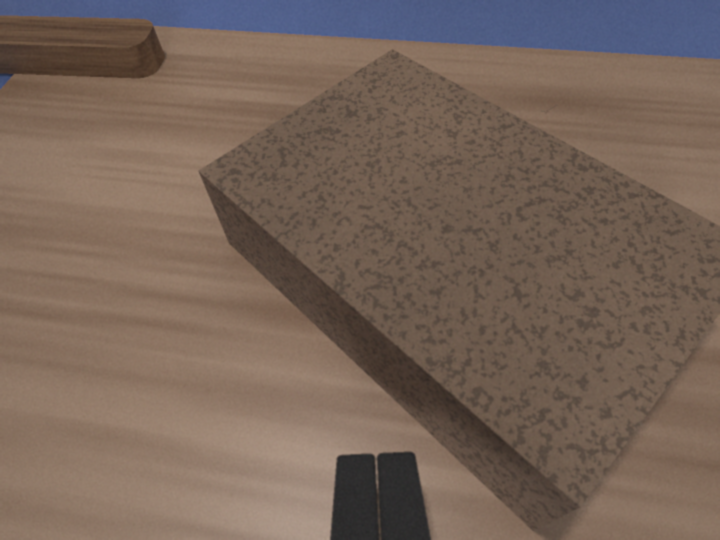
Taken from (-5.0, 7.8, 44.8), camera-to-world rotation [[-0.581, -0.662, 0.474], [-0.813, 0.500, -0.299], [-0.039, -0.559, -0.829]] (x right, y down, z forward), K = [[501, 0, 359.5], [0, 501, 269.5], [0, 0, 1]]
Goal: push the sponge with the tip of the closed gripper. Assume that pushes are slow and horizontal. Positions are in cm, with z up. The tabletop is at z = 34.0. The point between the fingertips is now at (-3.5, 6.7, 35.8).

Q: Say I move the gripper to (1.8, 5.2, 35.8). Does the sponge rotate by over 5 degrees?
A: Yes.

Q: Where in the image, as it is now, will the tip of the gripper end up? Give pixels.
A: (292, 235)

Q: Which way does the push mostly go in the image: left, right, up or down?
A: up

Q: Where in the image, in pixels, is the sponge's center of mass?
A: (449, 246)

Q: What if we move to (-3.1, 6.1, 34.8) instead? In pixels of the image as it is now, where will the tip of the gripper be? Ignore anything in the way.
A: (393, 449)

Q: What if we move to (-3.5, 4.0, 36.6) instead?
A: (504, 366)

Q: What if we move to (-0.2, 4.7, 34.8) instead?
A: (360, 308)

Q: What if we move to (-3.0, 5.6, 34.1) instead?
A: (404, 439)
